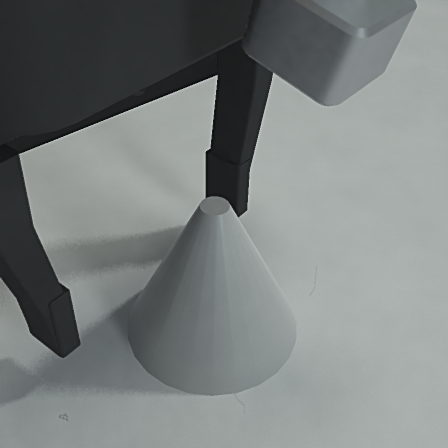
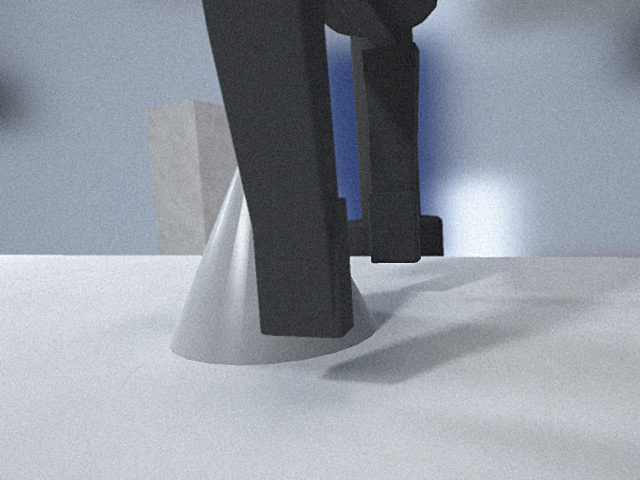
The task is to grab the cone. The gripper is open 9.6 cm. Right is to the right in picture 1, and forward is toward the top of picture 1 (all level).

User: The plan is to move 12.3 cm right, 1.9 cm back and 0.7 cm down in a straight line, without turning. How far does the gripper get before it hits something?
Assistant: About 4.2 cm
